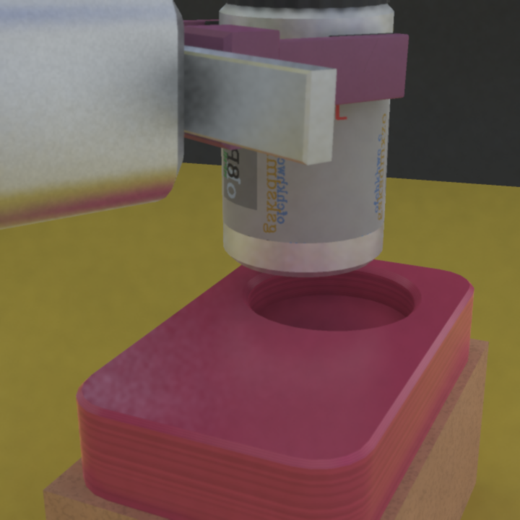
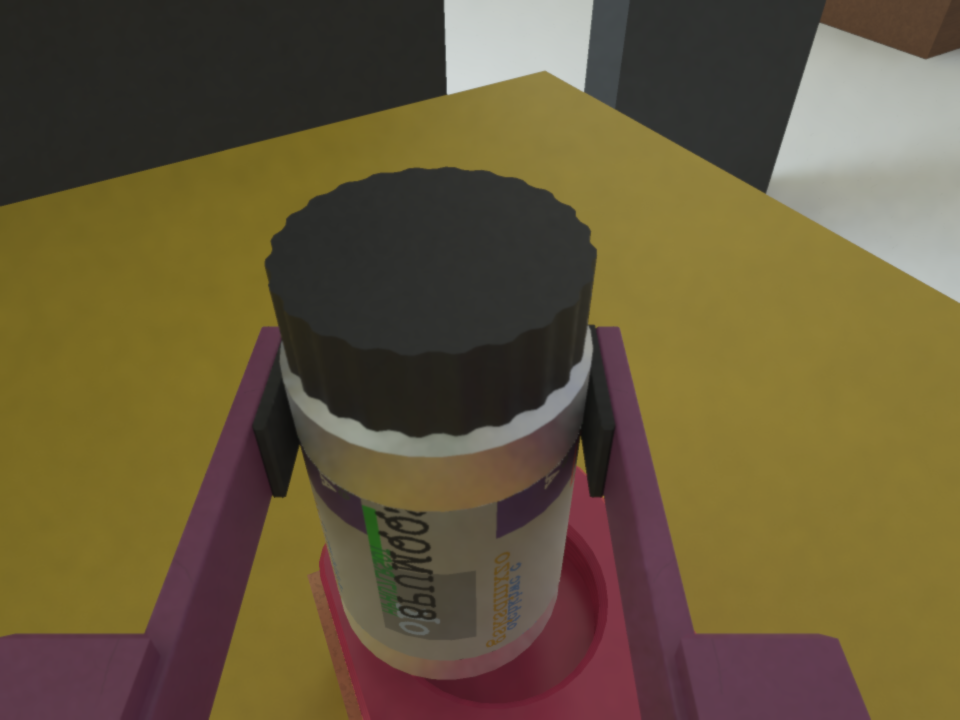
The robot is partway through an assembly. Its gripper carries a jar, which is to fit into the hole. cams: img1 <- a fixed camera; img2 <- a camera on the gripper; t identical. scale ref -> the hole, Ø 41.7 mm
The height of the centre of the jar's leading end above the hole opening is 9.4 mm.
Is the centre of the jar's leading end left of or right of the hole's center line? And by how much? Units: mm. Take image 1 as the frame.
7 mm left
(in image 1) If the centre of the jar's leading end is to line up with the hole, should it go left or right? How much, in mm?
7 mm right
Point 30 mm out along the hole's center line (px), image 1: (333, 176)
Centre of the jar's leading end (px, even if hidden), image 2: (450, 575)
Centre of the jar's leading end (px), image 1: (302, 251)
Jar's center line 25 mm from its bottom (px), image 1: (304, 153)
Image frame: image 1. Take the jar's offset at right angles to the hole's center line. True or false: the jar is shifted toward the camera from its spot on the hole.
False
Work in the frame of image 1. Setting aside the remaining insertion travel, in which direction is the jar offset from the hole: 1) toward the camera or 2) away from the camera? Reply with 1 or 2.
2
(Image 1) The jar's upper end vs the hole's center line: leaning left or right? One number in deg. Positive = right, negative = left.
0.2
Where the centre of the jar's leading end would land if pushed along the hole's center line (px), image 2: (451, 601)
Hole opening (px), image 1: (331, 292)
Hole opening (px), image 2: (493, 590)
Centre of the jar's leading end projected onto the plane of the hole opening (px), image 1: (302, 286)
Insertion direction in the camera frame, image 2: [0.00, 0.73, 0.68]
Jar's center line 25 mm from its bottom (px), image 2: (445, 493)
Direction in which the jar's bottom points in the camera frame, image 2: [0.00, 0.73, 0.68]
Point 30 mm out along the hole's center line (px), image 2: (495, 499)
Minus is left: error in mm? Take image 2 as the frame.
-8 mm
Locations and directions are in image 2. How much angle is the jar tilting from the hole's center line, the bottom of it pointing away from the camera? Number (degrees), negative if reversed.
-0.4
